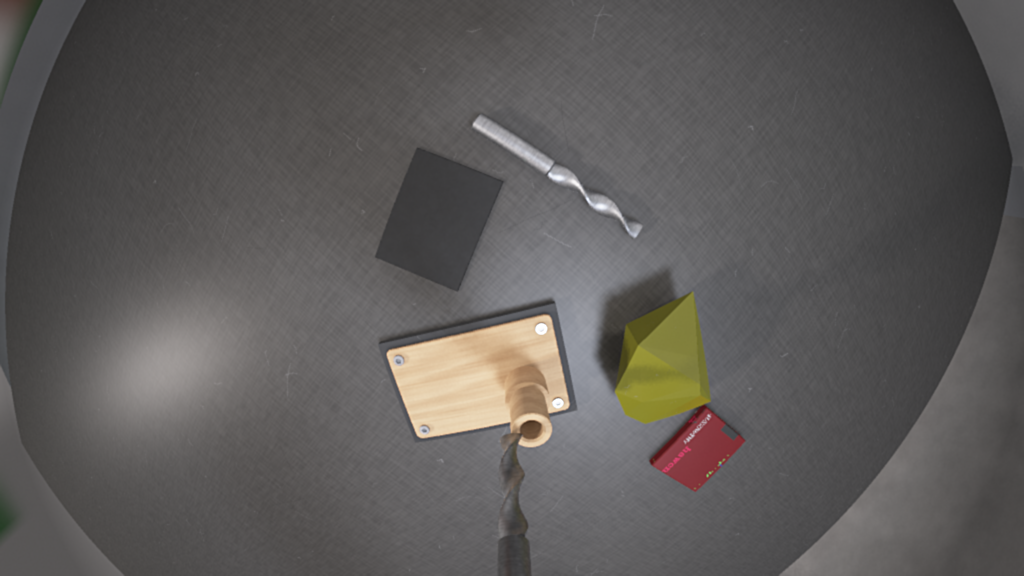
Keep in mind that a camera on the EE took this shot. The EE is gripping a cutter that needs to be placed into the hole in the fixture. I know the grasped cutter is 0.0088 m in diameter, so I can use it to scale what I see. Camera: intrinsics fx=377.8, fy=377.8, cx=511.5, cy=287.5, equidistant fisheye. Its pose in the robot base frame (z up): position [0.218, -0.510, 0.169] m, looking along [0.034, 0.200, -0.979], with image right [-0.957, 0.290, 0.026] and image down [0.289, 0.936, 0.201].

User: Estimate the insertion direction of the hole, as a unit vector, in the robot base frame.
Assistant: [0.00, 0.00, -1.00]

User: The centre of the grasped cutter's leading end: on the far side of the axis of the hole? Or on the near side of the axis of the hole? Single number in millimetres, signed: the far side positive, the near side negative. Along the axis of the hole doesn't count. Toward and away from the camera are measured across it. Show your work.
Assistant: Leading end at [511, 437], hole at [531, 431]
Gap along the axis ≈ 2.3 mm
Pushed straight in, it lands at [510, 433]
Its miss has a component of 1.0 px to the far side
Scale that way ≈ 2.16 px/mm
Offset = 1.0 / 2.16 = 0.5 mm
Answer: +0.5

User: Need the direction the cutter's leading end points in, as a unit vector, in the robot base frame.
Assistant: [-0.03, -0.07, -1.00]

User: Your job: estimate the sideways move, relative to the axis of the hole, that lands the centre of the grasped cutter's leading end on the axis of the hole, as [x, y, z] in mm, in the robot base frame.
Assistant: [-7.8, 1.2, 0.0]

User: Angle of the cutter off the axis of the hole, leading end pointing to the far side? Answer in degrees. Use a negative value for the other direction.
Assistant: -4

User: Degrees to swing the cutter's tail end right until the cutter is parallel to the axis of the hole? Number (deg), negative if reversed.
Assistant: +1

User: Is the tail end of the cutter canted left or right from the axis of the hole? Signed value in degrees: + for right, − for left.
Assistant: -1
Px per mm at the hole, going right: 2.7
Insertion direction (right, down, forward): [-0.03, -0.20, 0.98]
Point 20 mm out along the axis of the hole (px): [535, 463]
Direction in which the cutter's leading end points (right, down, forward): [-0.02, -0.28, 0.96]
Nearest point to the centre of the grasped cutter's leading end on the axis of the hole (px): [532, 434]
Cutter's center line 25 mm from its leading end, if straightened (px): [512, 480]
